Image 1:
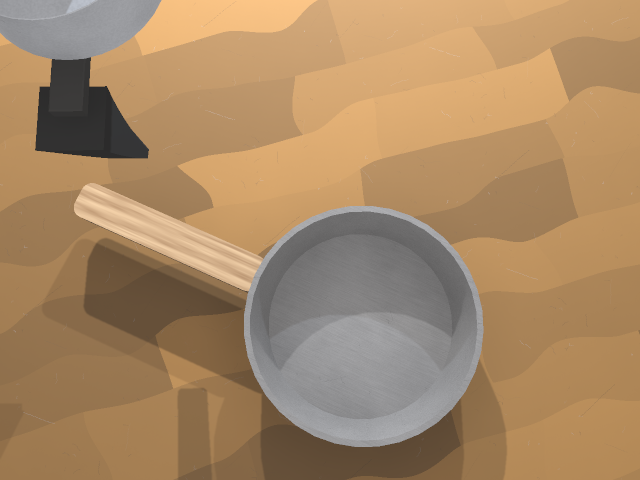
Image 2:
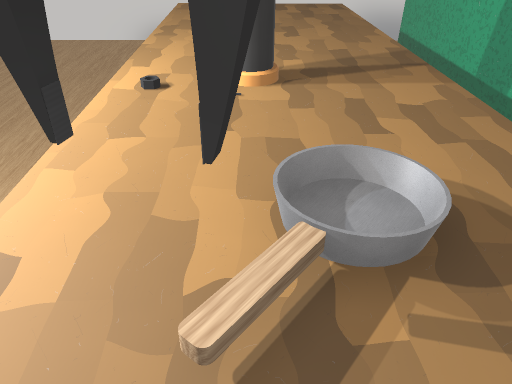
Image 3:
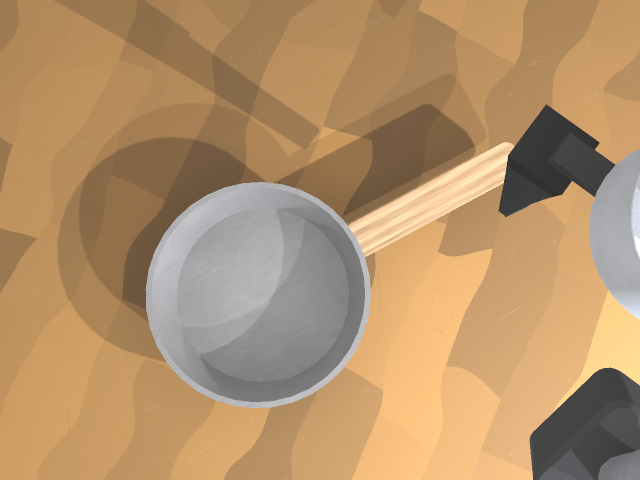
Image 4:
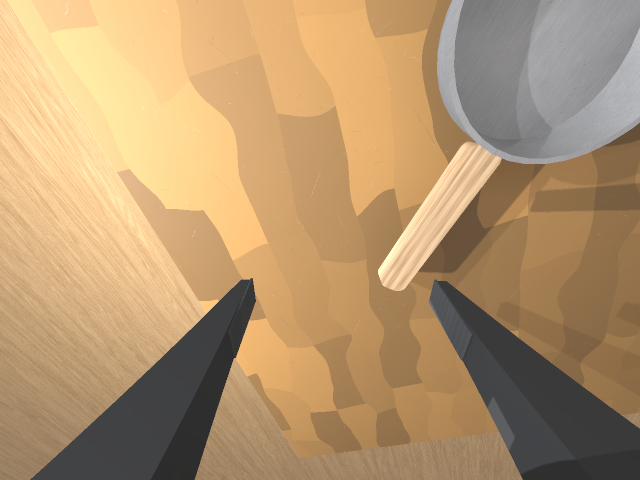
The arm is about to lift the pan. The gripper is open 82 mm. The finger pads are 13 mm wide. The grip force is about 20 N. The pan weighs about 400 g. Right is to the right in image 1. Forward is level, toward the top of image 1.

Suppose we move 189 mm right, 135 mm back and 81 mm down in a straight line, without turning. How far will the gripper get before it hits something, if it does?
About 208 mm
